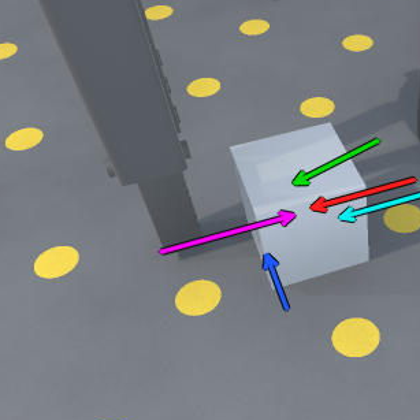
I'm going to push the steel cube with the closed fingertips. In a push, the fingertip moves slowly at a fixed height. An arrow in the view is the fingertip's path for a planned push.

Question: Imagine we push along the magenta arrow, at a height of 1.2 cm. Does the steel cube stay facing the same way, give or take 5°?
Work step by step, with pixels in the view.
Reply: The push goes from (161, 251) to (292, 215).
In the view, it goes mostly right.
The center of mass is at (301, 205). Projected to the push's height, it's at (302, 212).
The push's line passes through the center of mass.
Pushing right, through the center of mass, slides it with almost no turn.
Answer: Yes.
